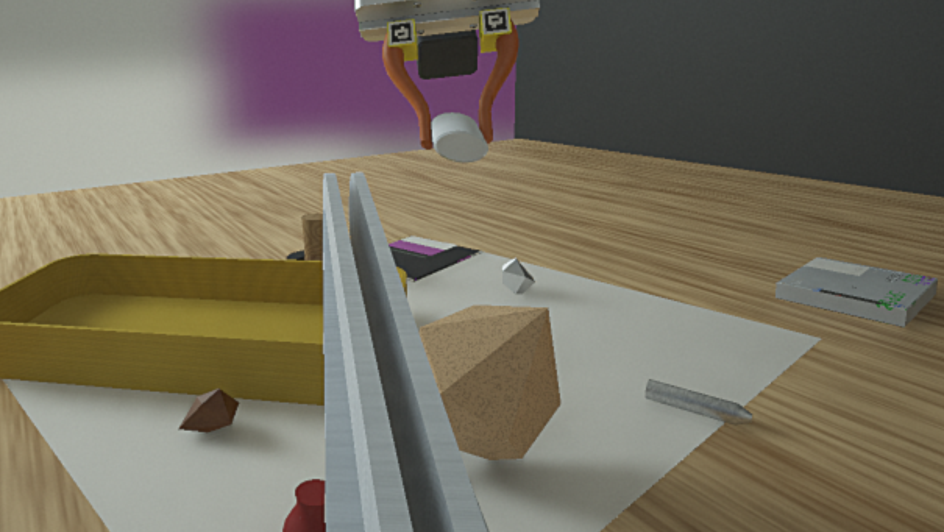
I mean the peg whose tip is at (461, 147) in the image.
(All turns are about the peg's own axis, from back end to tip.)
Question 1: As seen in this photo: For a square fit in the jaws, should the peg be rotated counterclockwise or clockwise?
counterclockwise

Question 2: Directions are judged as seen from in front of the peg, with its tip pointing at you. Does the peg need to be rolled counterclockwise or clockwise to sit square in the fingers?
counterclockwise

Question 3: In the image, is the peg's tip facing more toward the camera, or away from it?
toward
